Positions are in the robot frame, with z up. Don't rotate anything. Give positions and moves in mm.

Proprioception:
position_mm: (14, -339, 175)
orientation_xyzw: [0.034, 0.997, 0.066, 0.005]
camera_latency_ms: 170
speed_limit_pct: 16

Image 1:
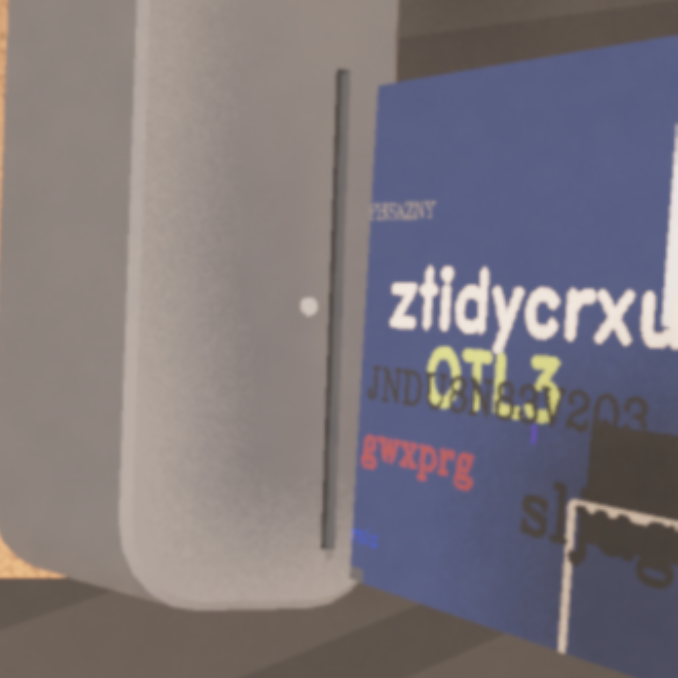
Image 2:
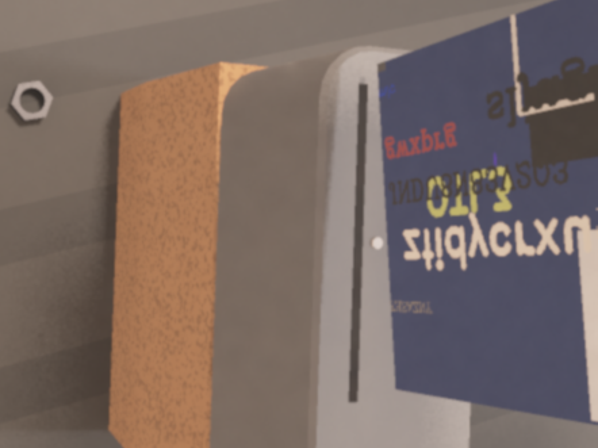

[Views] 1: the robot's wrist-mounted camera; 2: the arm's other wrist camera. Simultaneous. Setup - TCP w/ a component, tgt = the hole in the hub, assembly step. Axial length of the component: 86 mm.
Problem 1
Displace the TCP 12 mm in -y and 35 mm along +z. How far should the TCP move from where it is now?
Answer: (0, -12, 35)
